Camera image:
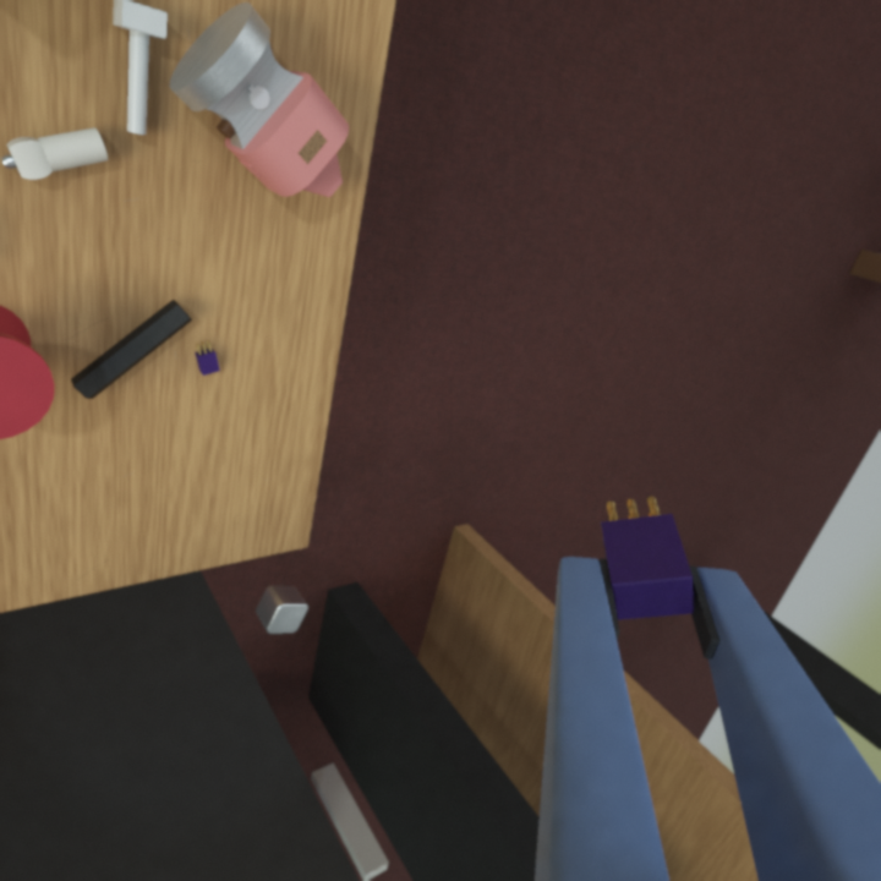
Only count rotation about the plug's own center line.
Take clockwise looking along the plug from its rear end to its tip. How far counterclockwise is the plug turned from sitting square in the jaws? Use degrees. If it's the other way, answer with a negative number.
15.1
